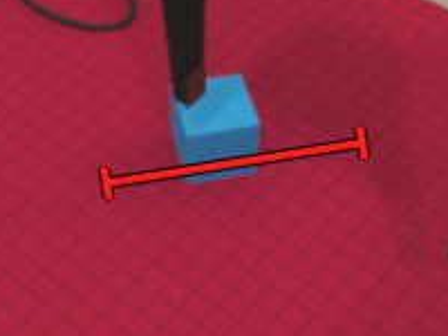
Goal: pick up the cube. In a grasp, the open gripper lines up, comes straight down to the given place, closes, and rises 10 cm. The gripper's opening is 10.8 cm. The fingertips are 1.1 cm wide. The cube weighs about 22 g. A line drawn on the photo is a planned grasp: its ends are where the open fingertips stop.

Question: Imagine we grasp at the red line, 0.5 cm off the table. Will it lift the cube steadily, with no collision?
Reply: Yes
